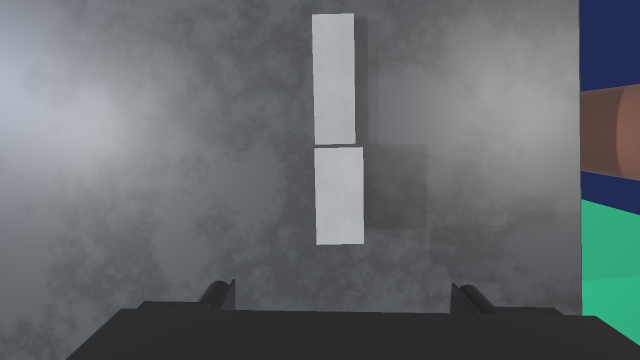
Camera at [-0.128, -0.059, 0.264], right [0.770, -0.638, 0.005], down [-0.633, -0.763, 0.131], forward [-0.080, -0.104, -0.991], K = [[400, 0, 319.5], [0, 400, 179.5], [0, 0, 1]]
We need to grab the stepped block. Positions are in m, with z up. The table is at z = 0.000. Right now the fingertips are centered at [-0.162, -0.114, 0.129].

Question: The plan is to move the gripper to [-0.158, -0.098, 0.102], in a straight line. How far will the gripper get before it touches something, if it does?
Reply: All the way

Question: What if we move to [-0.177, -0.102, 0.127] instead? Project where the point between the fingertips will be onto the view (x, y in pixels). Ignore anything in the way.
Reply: [288, 306]

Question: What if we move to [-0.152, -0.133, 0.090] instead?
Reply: [379, 287]

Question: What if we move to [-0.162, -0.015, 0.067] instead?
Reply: [205, 102]

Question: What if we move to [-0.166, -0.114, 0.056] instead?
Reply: [328, 253]

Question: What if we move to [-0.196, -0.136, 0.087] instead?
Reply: [311, 346]

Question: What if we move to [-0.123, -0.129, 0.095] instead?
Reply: [429, 244]

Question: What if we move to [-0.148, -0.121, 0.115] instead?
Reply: [378, 284]
